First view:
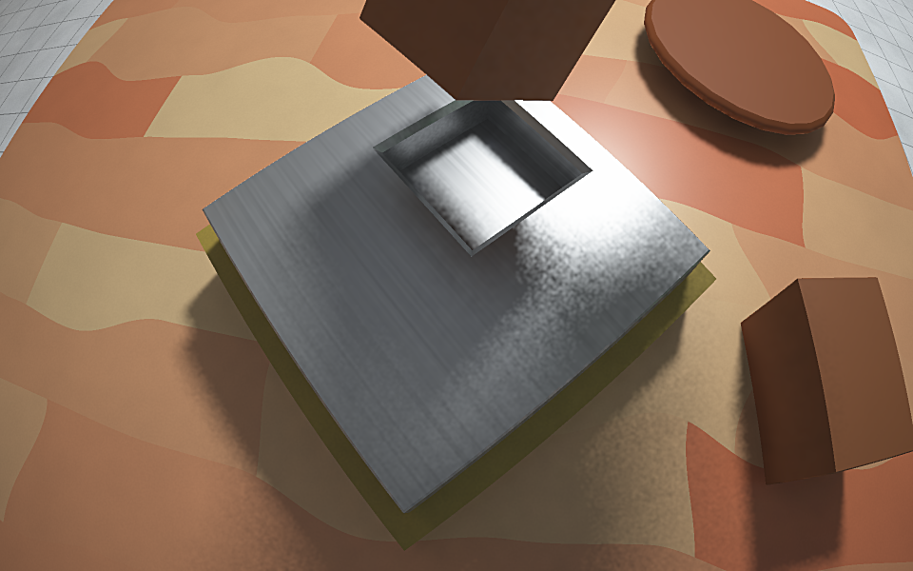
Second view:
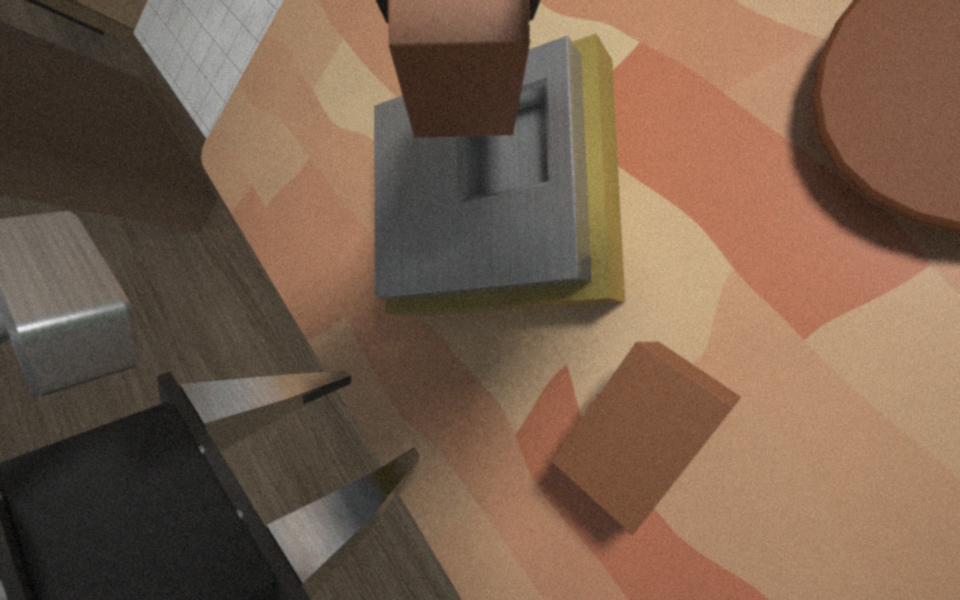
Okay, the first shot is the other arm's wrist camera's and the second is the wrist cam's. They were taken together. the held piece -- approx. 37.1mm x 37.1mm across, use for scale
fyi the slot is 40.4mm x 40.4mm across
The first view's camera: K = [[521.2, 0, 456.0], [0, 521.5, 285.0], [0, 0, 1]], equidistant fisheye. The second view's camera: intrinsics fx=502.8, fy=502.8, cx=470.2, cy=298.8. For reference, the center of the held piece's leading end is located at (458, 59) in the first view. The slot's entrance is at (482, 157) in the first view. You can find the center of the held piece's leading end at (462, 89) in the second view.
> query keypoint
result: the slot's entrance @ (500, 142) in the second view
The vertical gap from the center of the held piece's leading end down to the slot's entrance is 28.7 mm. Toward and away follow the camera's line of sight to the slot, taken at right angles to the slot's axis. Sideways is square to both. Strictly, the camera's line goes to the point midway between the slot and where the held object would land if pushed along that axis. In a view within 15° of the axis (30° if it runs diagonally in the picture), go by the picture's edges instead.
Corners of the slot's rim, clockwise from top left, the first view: (381, 148), (490, 86), (583, 169), (472, 246)
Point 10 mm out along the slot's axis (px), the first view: (484, 133)
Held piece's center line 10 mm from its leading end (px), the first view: (476, 24)
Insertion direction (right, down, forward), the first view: [-0.01, 0.41, 0.91]
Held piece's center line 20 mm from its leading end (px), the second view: (461, 59)
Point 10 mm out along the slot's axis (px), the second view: (488, 134)
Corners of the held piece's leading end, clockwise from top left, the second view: (413, 44), (510, 42), (513, 135), (414, 138)
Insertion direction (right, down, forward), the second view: [0.53, 0.07, 0.85]
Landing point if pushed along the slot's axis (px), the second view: (499, 118)
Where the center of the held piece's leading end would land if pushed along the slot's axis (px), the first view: (457, 134)
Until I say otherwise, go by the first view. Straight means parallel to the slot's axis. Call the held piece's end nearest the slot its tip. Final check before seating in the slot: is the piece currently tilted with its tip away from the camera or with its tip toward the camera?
It is tilted with its tip 22° toward the camera.
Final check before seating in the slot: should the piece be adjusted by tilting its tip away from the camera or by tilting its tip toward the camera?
It should be adjusted by tilting its tip 22° away from the camera.
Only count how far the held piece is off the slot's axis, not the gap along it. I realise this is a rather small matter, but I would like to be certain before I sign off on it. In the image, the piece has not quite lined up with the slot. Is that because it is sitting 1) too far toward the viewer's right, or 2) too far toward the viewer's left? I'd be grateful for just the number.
2
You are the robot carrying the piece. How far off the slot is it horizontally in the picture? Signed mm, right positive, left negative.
-7.4 mm
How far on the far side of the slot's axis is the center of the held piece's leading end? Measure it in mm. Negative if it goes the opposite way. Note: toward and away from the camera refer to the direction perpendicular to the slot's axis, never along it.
8.0
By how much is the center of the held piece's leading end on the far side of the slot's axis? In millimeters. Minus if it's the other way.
8.0
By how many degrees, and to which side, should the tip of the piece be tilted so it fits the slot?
23° to the right
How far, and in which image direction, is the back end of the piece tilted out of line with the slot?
23° to the right
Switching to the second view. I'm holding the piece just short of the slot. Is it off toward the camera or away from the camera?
It's off away from the camera.
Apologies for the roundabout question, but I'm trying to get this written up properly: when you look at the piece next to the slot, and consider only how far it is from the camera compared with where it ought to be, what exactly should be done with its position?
Move it closer to the camera
